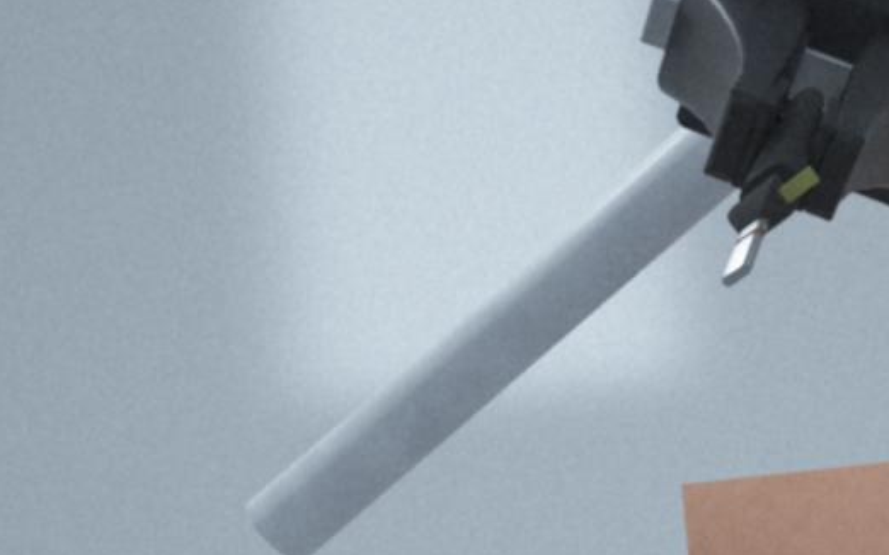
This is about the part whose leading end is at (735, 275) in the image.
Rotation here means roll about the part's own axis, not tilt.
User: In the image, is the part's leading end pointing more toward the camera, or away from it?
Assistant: Toward
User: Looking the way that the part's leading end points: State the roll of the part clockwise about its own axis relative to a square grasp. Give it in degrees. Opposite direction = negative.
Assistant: -32
